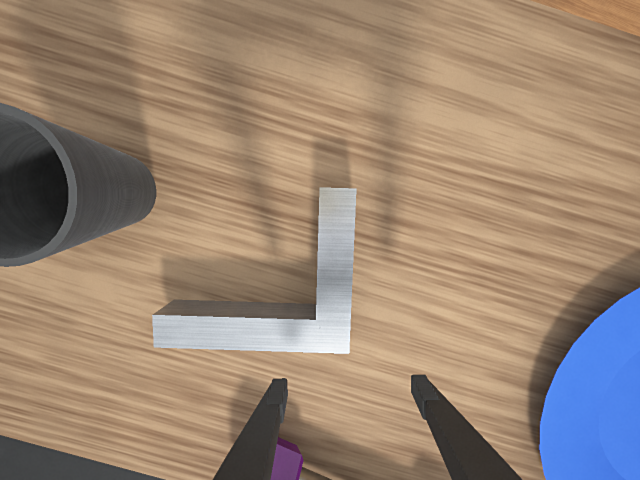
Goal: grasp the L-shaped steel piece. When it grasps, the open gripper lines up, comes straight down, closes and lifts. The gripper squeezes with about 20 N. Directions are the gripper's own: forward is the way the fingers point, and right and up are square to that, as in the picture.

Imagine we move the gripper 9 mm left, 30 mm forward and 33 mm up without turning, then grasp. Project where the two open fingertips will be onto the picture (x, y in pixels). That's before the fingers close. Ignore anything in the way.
[274, 306] and [381, 302]

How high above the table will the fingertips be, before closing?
28 mm

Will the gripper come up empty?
Yes
